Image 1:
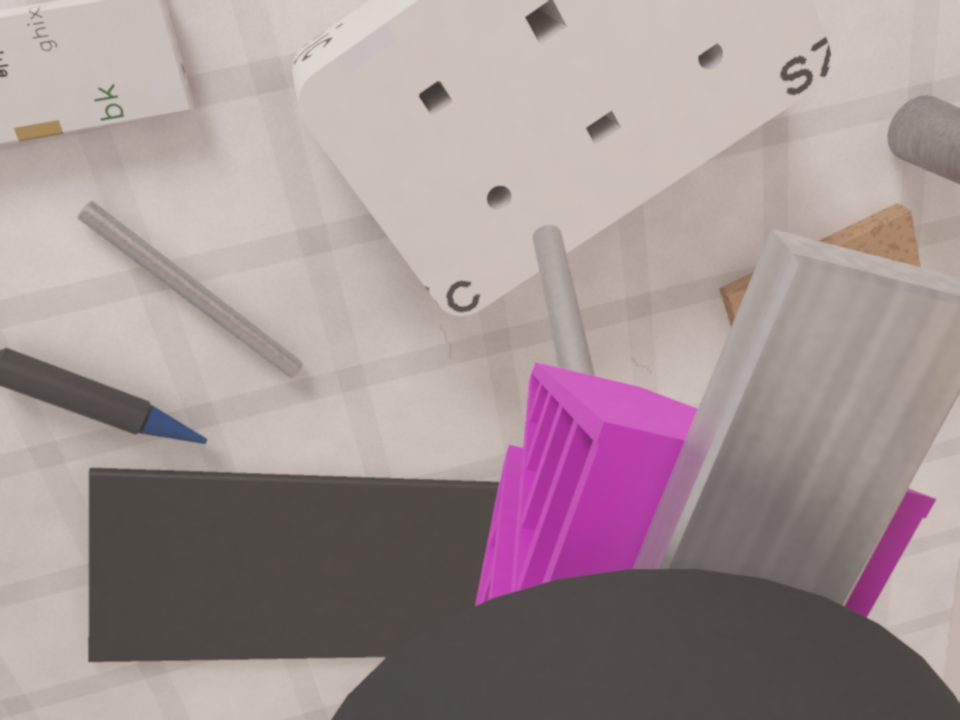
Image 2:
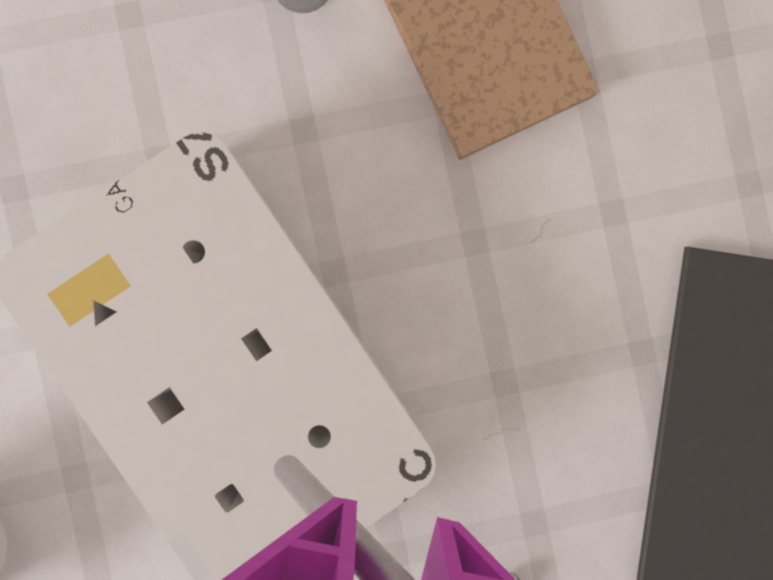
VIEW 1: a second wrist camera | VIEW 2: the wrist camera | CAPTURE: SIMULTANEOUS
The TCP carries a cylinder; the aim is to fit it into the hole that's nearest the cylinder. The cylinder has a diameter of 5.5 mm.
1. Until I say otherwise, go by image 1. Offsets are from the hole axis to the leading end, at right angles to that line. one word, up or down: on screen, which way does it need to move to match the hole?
down

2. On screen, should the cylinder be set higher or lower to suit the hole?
lower

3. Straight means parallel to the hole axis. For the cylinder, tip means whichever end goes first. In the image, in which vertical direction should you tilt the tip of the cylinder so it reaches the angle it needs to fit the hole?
Down

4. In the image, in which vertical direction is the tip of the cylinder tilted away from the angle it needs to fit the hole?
Up

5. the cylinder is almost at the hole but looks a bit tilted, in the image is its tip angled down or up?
its tip is angled up.

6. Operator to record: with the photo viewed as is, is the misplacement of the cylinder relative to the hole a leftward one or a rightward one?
Rightward

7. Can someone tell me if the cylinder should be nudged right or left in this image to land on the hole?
It should be nudged left.

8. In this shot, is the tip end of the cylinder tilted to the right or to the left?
It's tilted to the right.

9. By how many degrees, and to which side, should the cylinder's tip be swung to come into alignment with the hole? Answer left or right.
6 degrees, left
